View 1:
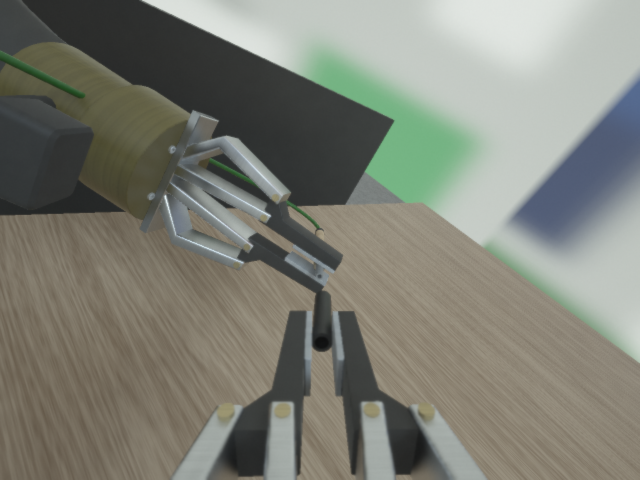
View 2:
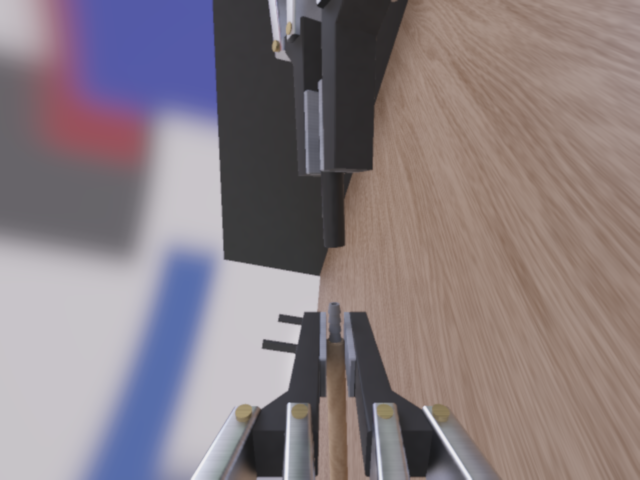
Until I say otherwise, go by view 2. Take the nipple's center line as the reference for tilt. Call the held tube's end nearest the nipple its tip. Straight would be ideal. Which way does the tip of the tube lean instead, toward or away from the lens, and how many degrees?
Away from the lens, 2°
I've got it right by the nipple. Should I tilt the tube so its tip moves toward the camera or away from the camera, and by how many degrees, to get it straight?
Tip toward the camera, 2°
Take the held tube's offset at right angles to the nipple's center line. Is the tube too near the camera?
No
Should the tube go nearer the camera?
Yes
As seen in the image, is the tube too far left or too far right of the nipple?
Too far right
